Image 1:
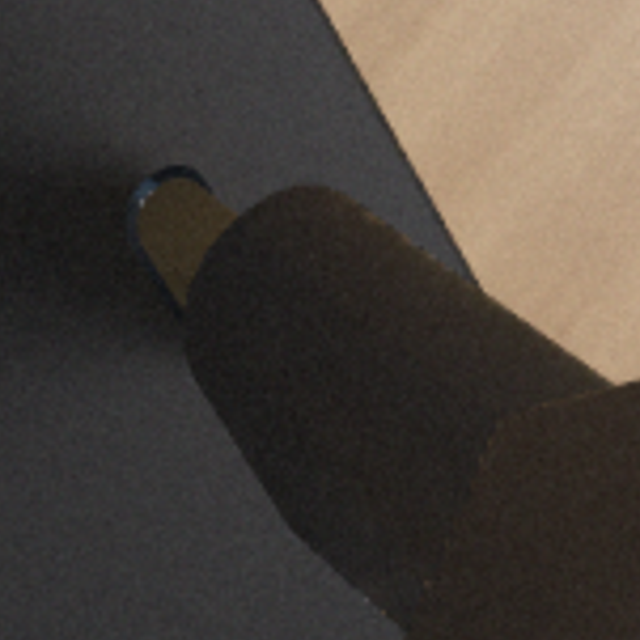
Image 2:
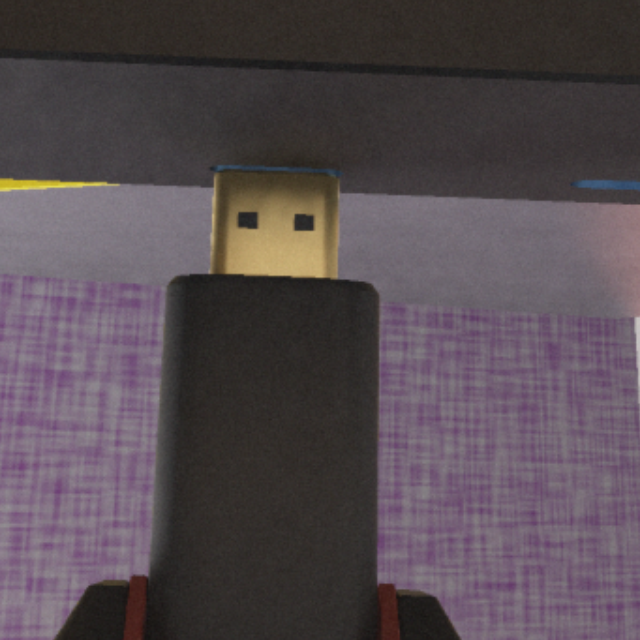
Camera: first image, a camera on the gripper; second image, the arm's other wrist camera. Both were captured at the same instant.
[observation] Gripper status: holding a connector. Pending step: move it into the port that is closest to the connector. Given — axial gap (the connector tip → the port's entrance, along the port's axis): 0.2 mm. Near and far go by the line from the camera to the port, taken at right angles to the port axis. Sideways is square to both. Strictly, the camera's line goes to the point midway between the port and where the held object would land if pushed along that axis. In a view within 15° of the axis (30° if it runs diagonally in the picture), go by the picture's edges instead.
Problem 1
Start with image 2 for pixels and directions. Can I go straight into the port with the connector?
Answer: Yes. It's lined up and straight, so push it straight in.
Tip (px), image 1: [204, 272]
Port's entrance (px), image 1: [204, 271]
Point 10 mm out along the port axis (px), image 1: [367, 401]
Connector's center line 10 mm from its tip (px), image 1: [368, 403]
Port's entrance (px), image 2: [276, 171]
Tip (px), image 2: [277, 173]
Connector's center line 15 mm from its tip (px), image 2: [268, 412]
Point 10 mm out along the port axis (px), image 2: [270, 327]
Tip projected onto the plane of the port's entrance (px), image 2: [277, 171]
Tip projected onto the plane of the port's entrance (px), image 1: [201, 270]
